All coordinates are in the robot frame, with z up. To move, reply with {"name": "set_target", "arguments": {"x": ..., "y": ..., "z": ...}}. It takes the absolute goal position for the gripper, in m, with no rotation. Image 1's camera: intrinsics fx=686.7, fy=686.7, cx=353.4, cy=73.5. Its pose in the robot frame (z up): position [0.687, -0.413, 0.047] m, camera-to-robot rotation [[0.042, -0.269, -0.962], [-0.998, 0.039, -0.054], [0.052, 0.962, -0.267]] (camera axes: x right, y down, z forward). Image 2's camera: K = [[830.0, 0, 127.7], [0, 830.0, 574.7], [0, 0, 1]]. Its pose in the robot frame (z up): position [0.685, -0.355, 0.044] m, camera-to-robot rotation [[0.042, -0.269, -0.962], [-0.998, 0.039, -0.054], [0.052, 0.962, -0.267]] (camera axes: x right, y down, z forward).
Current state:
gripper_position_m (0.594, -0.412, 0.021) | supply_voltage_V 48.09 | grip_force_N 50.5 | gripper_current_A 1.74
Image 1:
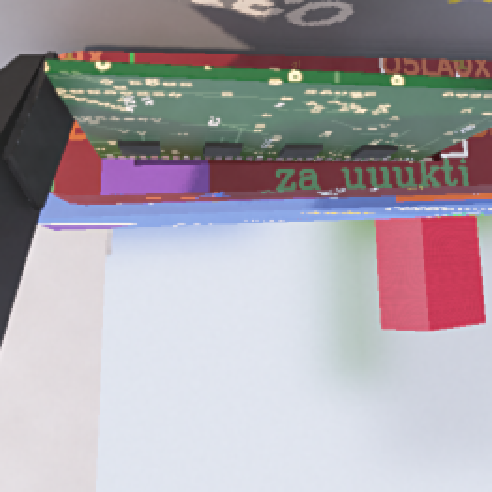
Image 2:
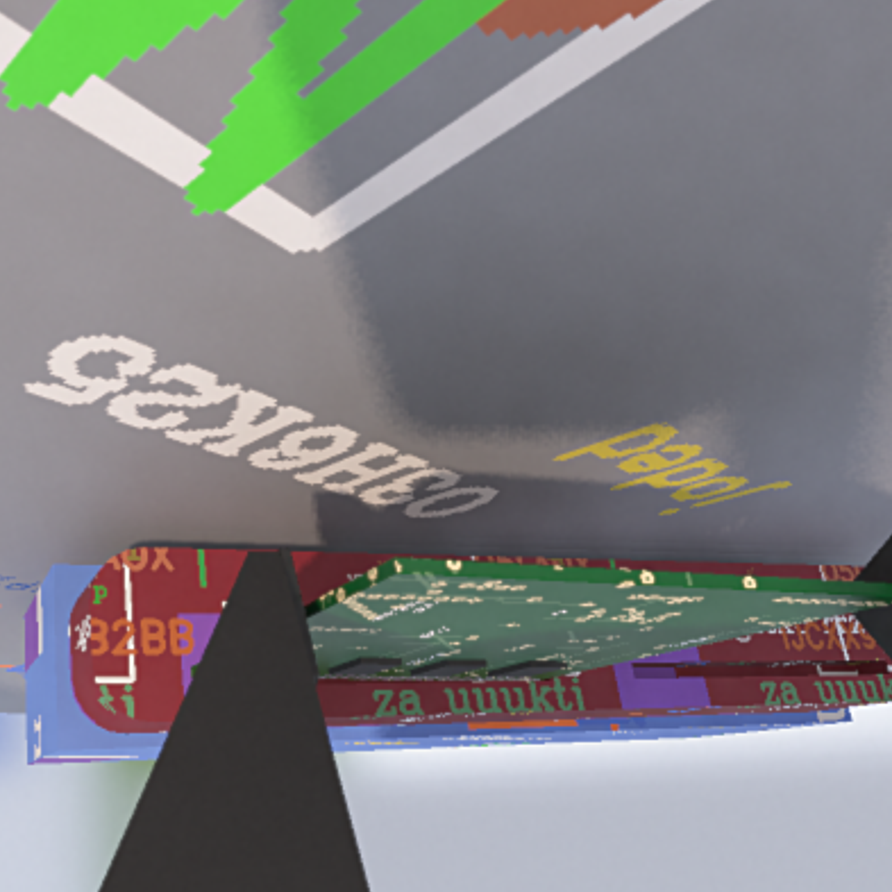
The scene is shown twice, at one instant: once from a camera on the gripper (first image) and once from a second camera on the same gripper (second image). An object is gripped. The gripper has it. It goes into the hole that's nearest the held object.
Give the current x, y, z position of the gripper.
(0.594, -0.412, 0.021)
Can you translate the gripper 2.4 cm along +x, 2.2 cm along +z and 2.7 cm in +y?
{"name": "set_target", "arguments": {"x": 0.618, "y": -0.385, "z": 0.043}}
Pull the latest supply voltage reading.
48.09 V
